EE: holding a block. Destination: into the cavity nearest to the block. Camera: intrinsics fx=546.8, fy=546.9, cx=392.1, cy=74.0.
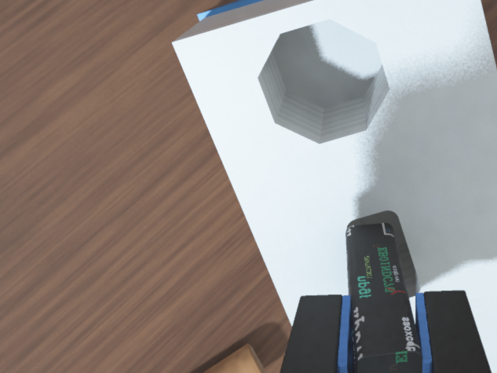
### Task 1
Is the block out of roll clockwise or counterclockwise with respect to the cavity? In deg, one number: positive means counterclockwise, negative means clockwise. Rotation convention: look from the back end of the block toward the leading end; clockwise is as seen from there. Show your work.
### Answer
Across its leading end, its midline runs from [347, 270] to [393, 265]
Matched to the cavity, that would run from [348, 275] to [392, 260]
So it's rolled about 15° clockwise
=> -15
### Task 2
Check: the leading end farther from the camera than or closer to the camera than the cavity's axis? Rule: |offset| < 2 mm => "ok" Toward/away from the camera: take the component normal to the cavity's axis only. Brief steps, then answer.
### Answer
Leading end at [370, 268], cavity at [384, 259]
Gap along the axis ≈ 1.6 mm
Pushed straight in, it lands at [370, 264]
Its miss has a component of 3.8 px farther from the camera
Scale that way ≈ 2.99 px/mm
Offset = 3.8 / 2.99 = 1.3 mm
=> ok
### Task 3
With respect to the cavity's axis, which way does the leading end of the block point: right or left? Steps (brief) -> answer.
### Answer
Leading end at [370, 268]
30 mm back along its center line: [381, 347]
If it were straight, that would be at [375, 349]
The difference has a component of 6.9 px right
At about 4.34 px/mm, that's 6.9 / 4.34 = 1.6 mm
Its back end leans asin(1.6 / 30) = 3° that way, so its leading end points left
=> left
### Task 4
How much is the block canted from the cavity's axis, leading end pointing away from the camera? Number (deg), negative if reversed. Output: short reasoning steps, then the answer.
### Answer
Leading end at [370, 268]
30 mm back along its center line: [381, 347]
If it were straight, that would be at [375, 349]
The difference has a component of 1.3 px closer to the camera
At about 3.5 px/mm, that's 1.3 / 3.5 = 0.4 mm
Its back end leans asin(0.4 / 30) = 1° that way, so its leading end points farther from the camera
=> 1
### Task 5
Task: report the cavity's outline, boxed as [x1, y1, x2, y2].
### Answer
[343, 207, 423, 308]
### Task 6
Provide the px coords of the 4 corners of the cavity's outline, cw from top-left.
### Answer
[343, 222], [395, 207], [423, 293], [374, 308]
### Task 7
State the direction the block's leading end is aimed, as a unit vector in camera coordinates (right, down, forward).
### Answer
[-0.13, -0.28, 0.95]
